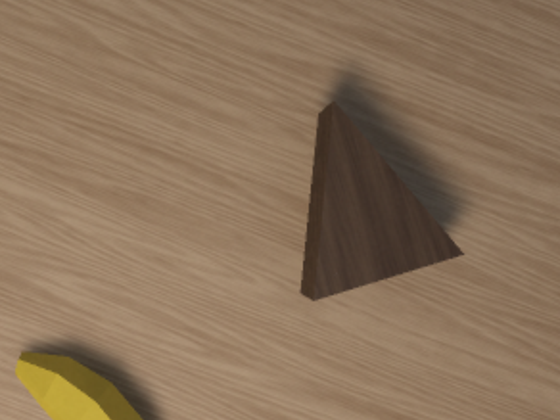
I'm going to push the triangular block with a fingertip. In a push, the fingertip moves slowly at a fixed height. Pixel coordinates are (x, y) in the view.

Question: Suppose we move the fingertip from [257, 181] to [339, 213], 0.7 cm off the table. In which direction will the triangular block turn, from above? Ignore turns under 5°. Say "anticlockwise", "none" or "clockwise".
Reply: none
